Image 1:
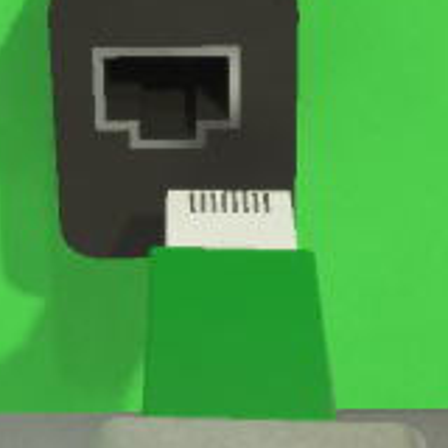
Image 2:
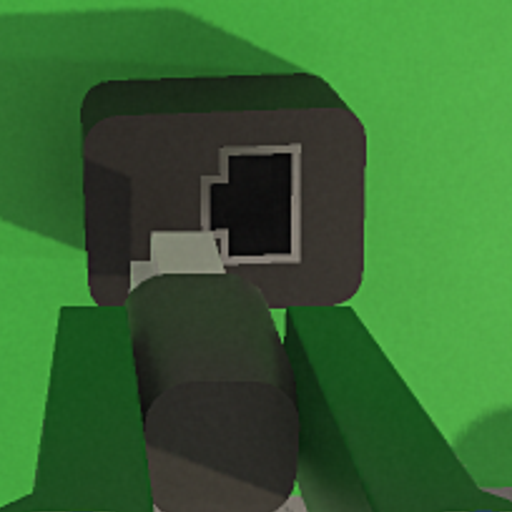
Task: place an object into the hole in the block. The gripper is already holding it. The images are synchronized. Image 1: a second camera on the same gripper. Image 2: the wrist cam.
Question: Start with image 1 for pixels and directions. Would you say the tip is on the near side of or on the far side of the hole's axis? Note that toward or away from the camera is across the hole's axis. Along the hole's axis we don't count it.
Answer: Far side
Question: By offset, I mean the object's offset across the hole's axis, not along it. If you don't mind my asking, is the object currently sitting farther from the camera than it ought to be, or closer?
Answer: farther
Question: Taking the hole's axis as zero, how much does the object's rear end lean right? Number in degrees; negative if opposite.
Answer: 1
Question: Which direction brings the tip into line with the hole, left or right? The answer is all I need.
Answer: Left
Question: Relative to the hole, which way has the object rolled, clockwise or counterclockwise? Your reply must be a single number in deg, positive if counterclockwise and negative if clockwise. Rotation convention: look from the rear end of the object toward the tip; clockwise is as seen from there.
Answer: -2
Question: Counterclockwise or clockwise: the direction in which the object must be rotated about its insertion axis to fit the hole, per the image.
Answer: counterclockwise
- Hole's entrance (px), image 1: [166, 88]
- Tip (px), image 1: [227, 218]
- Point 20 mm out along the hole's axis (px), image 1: [163, 201]
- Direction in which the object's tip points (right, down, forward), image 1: [-0.02, -0.43, 0.90]
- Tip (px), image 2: [179, 280]
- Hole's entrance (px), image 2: [260, 205]
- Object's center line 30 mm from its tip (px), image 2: [211, 411]
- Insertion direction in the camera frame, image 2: [-0.02, -0.27, 0.96]
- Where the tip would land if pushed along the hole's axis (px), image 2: [173, 255]
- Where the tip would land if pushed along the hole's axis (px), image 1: [225, 174]
